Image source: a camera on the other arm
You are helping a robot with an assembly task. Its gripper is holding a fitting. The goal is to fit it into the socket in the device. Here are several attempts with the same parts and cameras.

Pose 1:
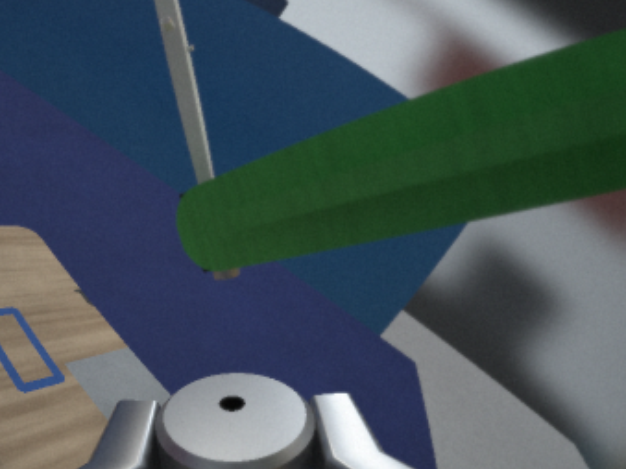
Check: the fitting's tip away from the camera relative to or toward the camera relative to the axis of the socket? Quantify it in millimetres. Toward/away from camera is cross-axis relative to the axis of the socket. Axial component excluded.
toward, 1.6 mm

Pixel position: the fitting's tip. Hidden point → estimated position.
x=227, y=276

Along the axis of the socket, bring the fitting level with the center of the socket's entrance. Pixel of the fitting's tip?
x=232, y=408

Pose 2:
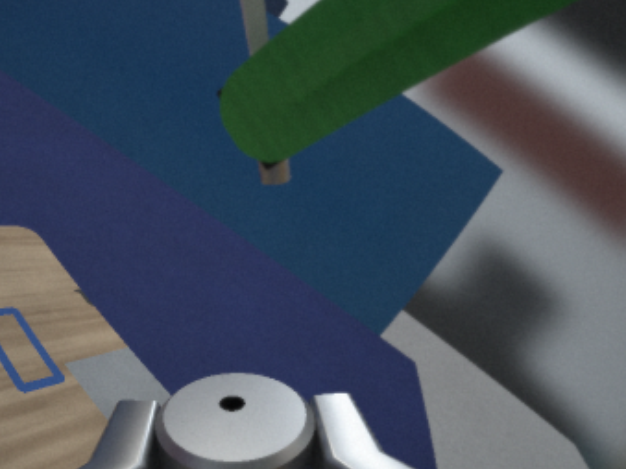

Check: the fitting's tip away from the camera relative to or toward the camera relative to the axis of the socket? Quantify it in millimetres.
toward, 5.2 mm

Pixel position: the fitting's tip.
x=275, y=179

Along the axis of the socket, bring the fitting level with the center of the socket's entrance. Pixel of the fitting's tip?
x=273, y=419

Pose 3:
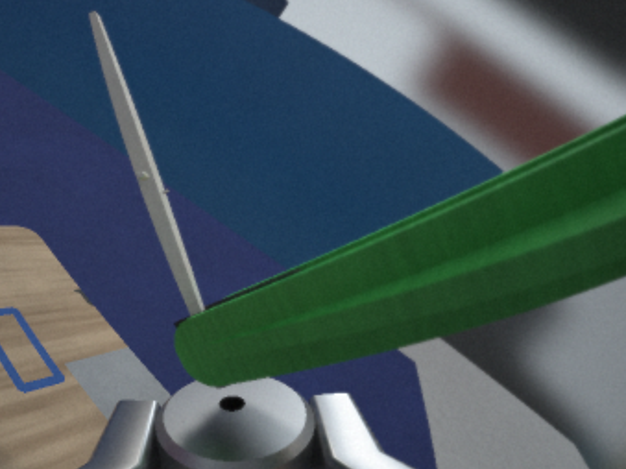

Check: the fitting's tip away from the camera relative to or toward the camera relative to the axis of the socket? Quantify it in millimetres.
away, 0.7 mm

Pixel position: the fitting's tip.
x=225, y=383

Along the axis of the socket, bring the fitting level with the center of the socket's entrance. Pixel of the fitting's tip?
x=226, y=401

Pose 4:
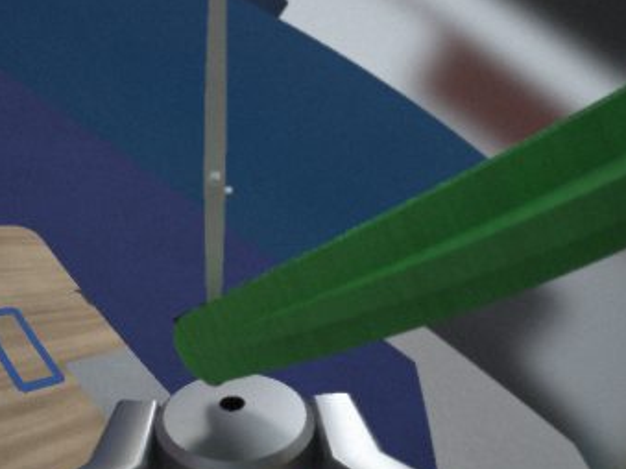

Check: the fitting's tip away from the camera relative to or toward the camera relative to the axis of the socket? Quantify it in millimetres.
away, 2.3 mm

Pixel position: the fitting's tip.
x=214, y=379

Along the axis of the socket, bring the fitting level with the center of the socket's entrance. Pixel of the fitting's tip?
x=215, y=397

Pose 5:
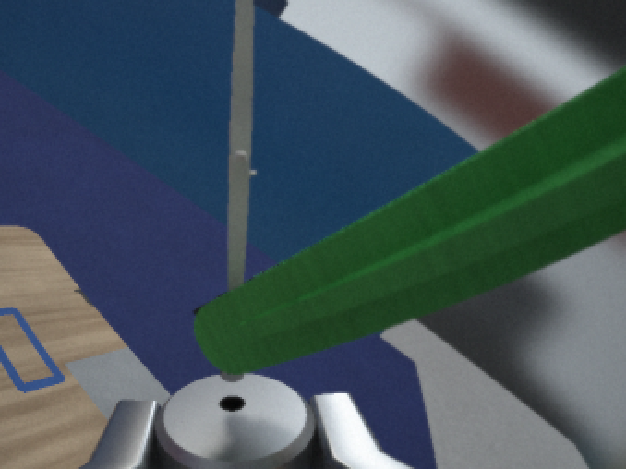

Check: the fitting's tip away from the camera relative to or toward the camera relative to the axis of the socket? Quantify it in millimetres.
0.0 mm

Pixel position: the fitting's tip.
x=231, y=375

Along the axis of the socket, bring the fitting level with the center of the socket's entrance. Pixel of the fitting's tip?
x=232, y=403

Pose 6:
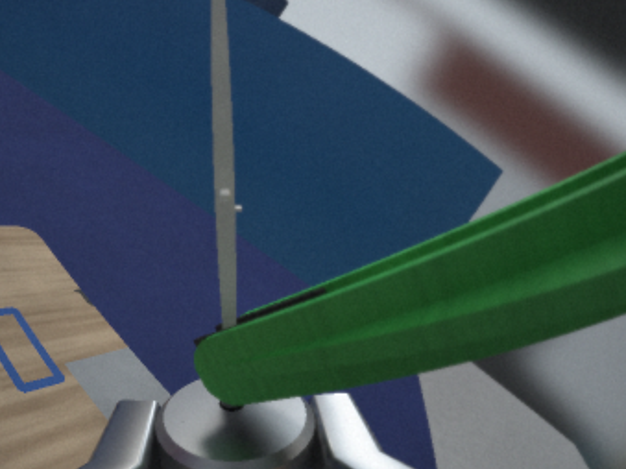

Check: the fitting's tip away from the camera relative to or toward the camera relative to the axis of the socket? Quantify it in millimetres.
0.0 mm

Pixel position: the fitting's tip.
x=232, y=401

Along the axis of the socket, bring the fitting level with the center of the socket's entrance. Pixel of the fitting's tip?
x=232, y=403

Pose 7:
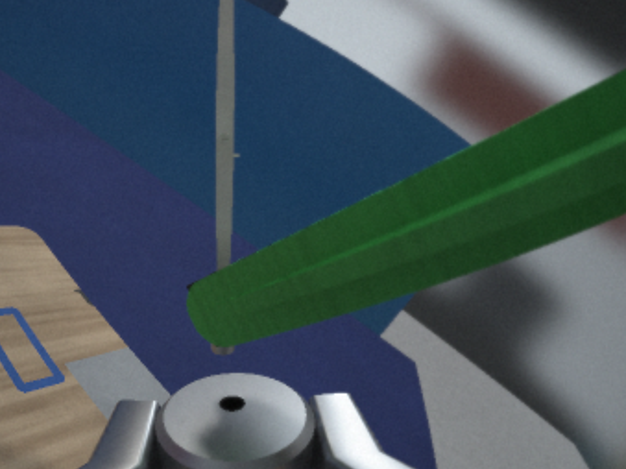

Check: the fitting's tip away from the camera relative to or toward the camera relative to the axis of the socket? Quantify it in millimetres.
away, 6.8 mm

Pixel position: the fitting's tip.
x=223, y=350

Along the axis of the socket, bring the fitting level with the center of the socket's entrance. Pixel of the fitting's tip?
x=224, y=384

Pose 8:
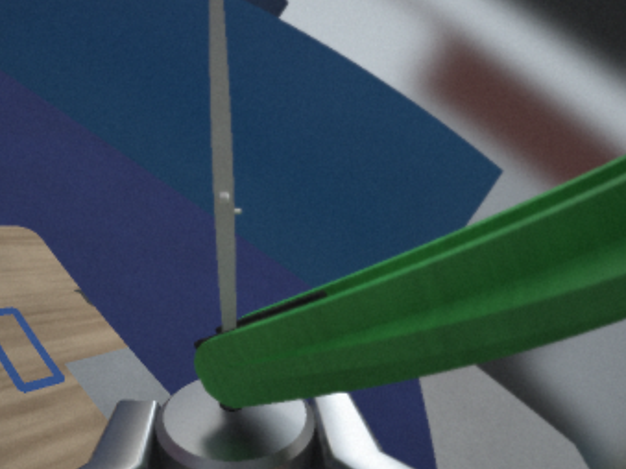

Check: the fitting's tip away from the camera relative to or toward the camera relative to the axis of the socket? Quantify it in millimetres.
toward, 0.1 mm

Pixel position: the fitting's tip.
x=232, y=403

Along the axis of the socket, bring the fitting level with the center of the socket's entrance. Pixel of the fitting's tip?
x=232, y=403
